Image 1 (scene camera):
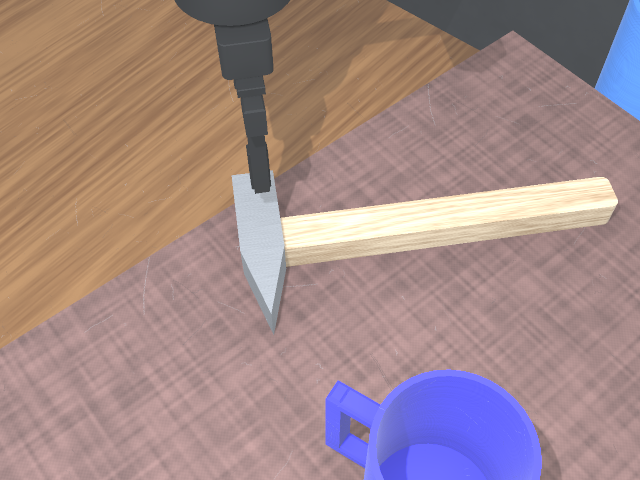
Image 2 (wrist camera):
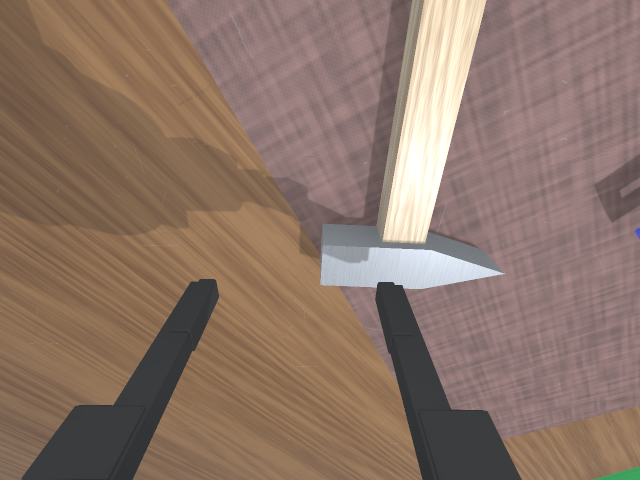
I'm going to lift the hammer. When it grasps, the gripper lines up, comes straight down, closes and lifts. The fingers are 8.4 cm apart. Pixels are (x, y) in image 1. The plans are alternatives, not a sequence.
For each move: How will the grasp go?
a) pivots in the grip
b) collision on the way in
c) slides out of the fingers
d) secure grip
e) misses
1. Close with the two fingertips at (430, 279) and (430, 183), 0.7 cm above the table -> a
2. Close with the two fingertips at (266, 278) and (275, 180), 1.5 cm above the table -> b
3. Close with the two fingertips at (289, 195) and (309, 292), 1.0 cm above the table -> d
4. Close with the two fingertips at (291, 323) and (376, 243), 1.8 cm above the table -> b
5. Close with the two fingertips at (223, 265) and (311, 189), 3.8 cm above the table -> e
